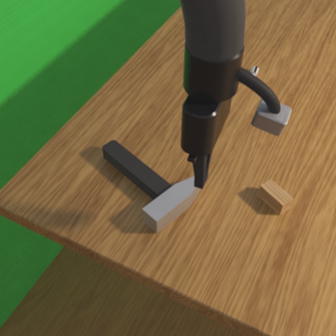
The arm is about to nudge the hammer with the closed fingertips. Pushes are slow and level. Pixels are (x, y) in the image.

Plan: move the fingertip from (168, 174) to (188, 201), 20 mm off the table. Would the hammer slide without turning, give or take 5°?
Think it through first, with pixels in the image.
In the image, it goes mostly down.
The center of mass is at (170, 200).
The push's line passes right of the center of mass.
Pushing down, right of the center of mass, turns it clockwise.
Answer: No
